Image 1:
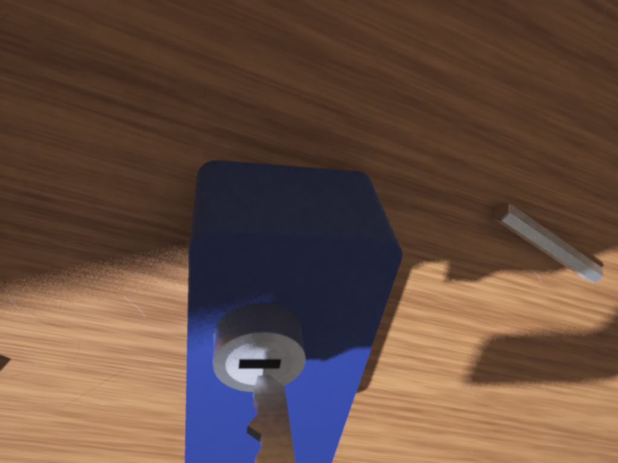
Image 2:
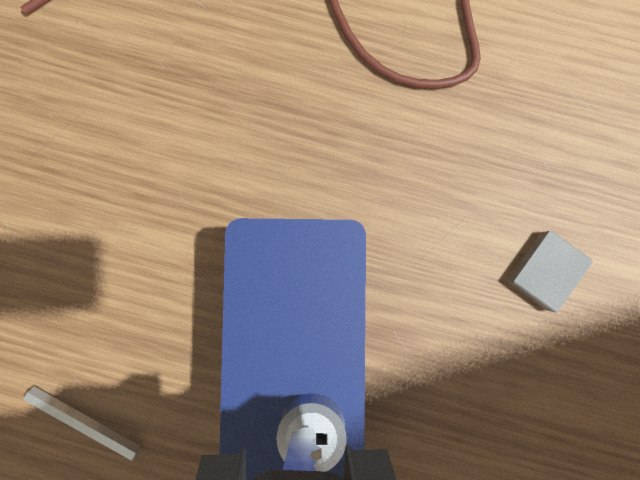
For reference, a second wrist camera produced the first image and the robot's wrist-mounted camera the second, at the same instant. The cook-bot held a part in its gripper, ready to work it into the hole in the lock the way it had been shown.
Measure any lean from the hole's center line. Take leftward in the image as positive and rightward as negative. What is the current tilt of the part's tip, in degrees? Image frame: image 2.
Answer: -2°

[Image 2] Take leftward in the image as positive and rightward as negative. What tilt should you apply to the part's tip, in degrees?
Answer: 2°

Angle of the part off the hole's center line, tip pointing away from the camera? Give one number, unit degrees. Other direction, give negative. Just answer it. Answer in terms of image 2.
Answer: -1

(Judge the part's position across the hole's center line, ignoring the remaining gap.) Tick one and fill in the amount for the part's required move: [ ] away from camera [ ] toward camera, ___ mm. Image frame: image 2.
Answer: Away from camera, 2.4 mm
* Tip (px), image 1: (263, 378)
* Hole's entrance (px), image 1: (259, 363)
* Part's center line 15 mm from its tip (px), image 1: (269, 444)
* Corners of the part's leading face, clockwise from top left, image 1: (257, 375), (269, 374), (268, 382), (256, 383)
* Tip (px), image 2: (308, 432)
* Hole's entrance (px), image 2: (311, 438)
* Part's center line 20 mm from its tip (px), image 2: (301, 471)
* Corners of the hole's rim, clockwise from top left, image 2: (295, 432), (327, 433), (327, 445), (295, 444)
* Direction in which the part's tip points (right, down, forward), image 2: [0.04, 0.03, 1.00]
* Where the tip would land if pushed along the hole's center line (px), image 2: (308, 429)
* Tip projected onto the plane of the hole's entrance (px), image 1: (262, 371)
